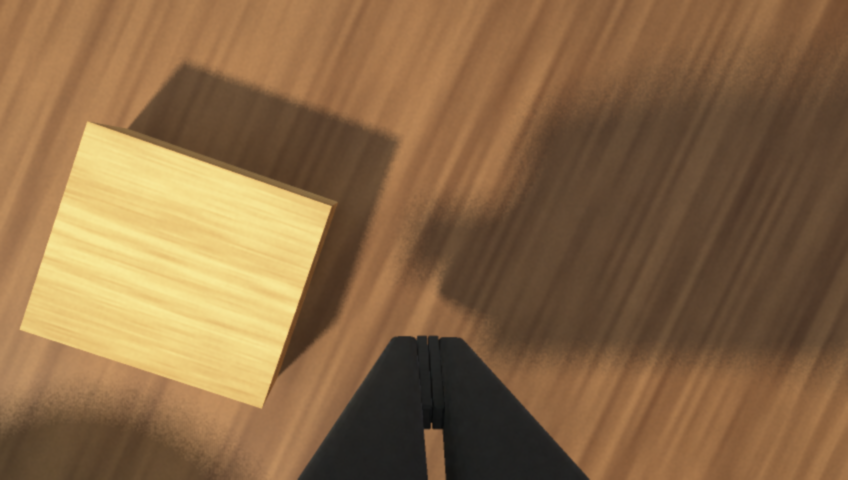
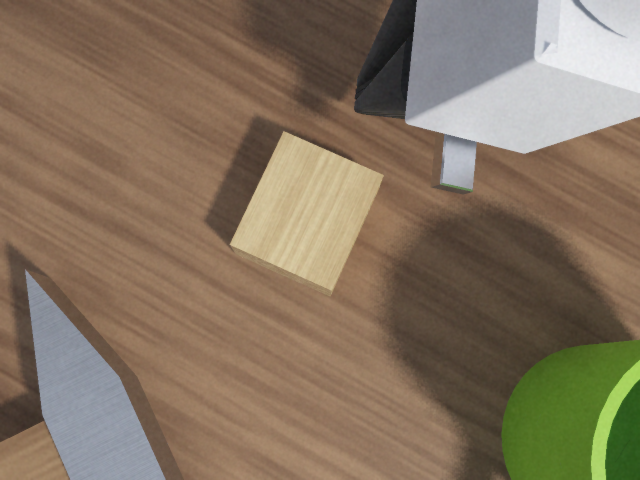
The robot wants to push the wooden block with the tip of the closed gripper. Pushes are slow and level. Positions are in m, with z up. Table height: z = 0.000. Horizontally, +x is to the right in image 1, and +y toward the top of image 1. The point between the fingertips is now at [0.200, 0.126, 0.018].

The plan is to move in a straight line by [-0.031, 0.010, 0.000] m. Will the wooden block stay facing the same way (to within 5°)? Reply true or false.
true
